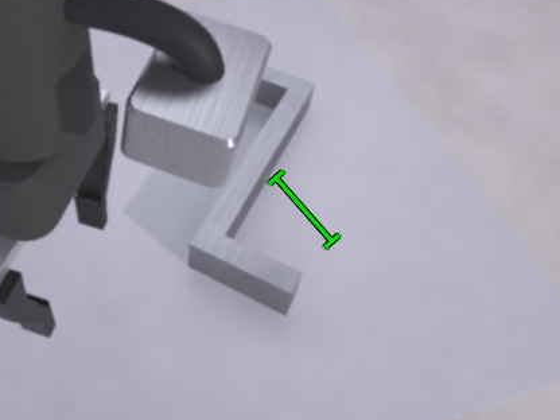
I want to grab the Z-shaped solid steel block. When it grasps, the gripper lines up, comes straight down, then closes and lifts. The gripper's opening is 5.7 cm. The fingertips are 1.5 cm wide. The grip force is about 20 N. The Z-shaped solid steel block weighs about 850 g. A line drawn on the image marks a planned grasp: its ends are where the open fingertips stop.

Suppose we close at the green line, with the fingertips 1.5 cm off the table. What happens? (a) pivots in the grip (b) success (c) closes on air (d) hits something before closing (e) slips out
d
